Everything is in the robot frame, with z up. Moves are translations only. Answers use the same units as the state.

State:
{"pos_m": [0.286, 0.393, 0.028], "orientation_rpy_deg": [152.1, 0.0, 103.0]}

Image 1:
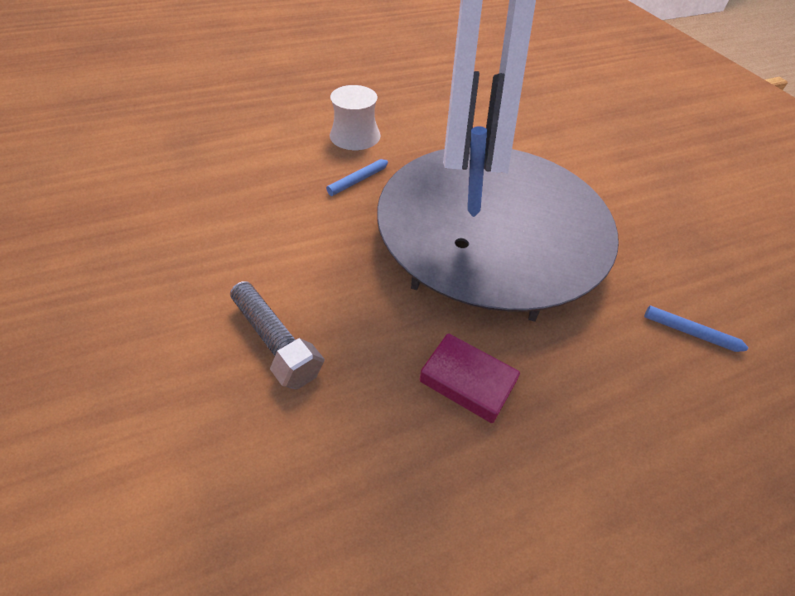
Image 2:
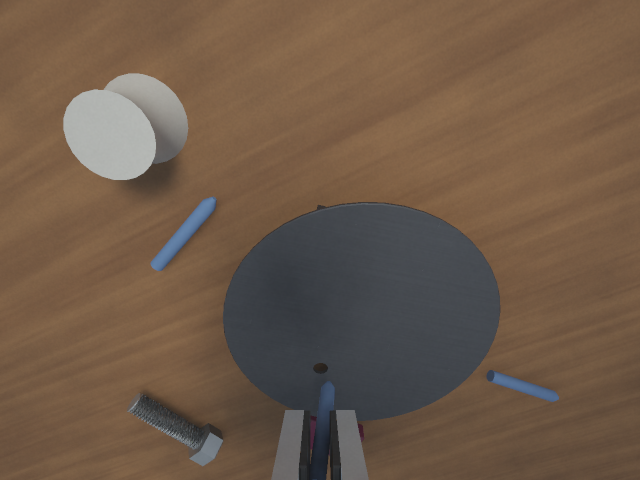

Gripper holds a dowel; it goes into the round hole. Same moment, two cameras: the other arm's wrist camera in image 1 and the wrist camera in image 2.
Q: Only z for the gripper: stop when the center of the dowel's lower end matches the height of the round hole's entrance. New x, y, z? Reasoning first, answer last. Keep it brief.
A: Now at [0.286, 0.393, 0.028]
Move by [0.000, 0.000, -0.012]
x: 0.286 + 0.000 = 0.286
y: 0.393 + 0.000 = 0.393
z: 0.028 - 0.012 = 0.016
Answer: [0.286, 0.393, 0.016]
